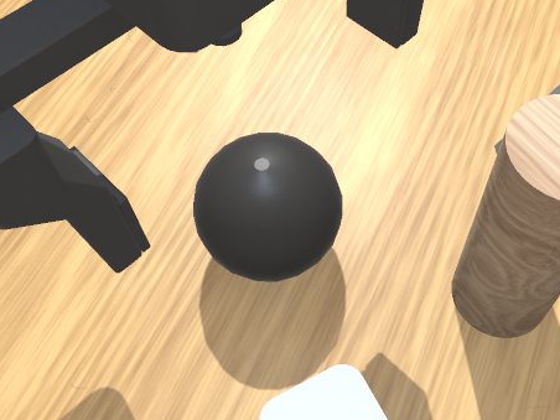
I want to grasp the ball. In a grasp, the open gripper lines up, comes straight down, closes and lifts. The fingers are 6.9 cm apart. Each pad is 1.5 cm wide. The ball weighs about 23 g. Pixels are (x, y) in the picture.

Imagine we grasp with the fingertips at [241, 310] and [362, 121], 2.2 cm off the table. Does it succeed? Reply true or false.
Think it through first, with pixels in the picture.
Way in: clear.
The fingers overlap it by 1.9 cm from their tips.
Width at the pads: 4.0 cm
Once gripped, the pads press on it about 15° from head-on.
Weight: about 23 g
Center of mass: [268, 207], 1.0 cm horizontally from the middle of where it's gripped
The pads can hold that.
Answer: true
